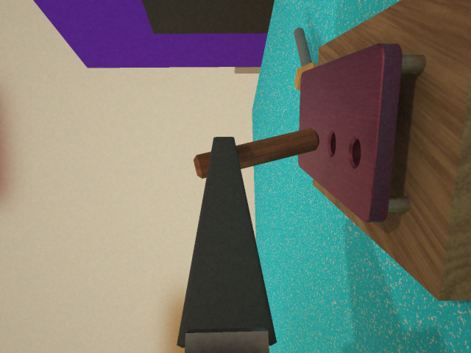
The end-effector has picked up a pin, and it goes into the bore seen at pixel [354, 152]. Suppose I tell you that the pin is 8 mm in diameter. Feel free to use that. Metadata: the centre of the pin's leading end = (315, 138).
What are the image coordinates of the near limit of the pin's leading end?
(319, 138)
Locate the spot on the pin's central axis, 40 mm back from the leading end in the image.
(203, 165)
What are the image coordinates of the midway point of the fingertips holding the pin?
(224, 153)
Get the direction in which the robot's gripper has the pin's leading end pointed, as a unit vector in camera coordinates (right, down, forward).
[0.96, -0.24, 0.16]
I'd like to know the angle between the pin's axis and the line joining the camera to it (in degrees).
66°
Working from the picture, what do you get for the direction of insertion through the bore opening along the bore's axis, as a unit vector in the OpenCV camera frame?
[1.00, -0.02, 0.02]
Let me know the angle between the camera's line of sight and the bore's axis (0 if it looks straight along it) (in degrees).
69°
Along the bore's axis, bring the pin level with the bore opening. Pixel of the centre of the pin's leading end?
(346, 138)
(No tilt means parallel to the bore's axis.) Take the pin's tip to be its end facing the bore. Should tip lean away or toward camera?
toward
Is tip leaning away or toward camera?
away
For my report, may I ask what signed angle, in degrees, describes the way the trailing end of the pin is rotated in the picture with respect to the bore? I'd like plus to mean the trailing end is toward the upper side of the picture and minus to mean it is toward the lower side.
-12°
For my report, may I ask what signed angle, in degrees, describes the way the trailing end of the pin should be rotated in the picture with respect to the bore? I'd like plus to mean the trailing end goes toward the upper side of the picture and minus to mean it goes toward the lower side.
+12°
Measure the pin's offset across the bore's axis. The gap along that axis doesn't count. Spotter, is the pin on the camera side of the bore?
No
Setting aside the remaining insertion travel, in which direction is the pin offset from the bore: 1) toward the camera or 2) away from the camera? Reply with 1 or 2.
2
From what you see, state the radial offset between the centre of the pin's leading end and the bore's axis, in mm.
8.9 mm
